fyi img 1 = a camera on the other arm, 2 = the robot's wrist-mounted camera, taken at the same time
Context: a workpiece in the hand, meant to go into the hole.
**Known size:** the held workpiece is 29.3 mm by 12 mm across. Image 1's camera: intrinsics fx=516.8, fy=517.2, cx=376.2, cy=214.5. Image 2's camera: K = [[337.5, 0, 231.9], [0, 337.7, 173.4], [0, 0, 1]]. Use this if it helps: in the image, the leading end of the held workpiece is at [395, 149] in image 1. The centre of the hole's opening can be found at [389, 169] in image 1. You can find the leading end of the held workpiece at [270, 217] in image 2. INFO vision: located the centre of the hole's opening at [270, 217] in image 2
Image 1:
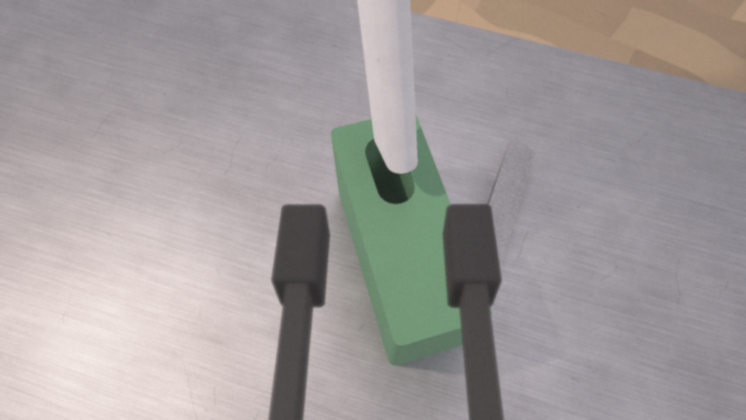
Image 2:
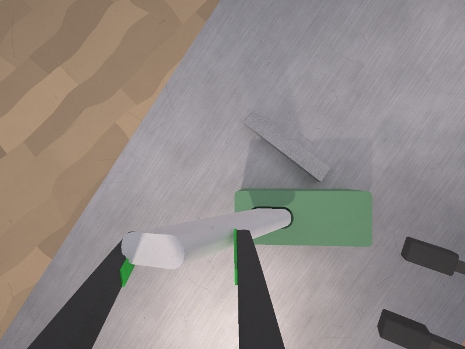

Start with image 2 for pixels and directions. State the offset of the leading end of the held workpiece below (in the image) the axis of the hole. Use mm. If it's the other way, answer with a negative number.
-1.9
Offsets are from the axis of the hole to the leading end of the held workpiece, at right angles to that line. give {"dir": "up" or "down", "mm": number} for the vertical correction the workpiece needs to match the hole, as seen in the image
{"dir": "down", "mm": 1.9}
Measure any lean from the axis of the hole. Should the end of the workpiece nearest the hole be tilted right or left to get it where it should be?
left
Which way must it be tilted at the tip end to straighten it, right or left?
left
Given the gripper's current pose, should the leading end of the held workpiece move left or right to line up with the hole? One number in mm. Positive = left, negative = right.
-0.2
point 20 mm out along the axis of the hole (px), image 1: [391, 144]
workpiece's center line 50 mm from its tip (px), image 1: [384, 31]
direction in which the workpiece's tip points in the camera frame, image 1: [0.09, 0.69, 0.72]
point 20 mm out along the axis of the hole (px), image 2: [270, 221]
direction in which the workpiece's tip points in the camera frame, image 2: [0.46, 0.02, 0.89]
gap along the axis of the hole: 15.0 mm
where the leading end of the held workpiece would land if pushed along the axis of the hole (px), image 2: [270, 215]
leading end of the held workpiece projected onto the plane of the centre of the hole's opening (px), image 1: [393, 167]
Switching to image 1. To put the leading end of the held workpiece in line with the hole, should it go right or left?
left
